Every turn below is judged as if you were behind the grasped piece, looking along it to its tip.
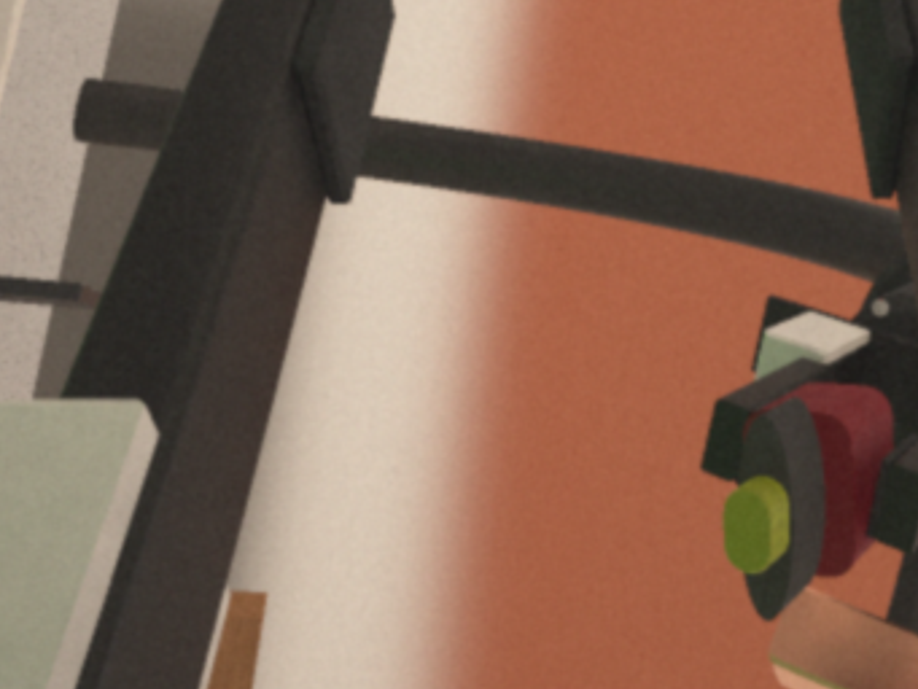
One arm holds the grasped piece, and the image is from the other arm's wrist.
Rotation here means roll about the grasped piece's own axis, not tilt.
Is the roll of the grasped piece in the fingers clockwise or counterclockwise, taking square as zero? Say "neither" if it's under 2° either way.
Clockwise
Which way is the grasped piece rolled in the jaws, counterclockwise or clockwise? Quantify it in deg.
15.1° clockwise
